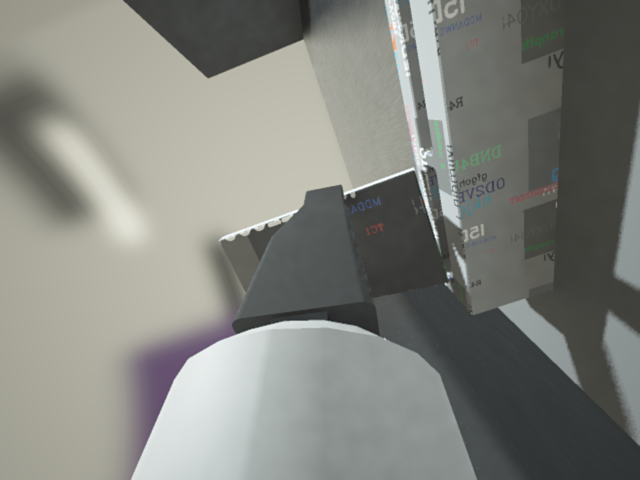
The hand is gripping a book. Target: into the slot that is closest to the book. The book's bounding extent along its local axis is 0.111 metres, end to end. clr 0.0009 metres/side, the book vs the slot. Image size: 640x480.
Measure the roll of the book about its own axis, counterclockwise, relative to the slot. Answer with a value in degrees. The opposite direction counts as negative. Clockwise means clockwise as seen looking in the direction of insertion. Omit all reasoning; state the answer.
+12
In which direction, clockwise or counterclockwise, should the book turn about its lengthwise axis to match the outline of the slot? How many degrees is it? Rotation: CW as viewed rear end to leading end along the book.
12° clockwise
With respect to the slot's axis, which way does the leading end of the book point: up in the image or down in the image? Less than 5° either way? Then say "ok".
ok
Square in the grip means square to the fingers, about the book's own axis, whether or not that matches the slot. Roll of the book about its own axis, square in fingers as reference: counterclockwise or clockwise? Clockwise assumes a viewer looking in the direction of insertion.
Counterclockwise
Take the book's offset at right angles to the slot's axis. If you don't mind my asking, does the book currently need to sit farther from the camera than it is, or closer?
closer
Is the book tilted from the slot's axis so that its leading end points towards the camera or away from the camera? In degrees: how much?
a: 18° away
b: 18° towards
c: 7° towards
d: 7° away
b
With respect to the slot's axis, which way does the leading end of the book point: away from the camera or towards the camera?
Towards
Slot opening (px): (439, 228)
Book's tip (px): (432, 226)
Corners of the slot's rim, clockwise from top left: (424, 164), (435, 169), (453, 283), (443, 272)
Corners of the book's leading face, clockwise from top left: (413, 168), (447, 275), (449, 282), (414, 170)
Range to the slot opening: 13.5 cm
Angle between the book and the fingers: 98°
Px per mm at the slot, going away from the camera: 0.8
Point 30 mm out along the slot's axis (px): (375, 250)
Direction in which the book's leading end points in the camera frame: [0.88, -0.27, -0.38]
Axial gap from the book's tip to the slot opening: 2.2 mm
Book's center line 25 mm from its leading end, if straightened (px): (379, 244)
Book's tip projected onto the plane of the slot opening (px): (436, 225)
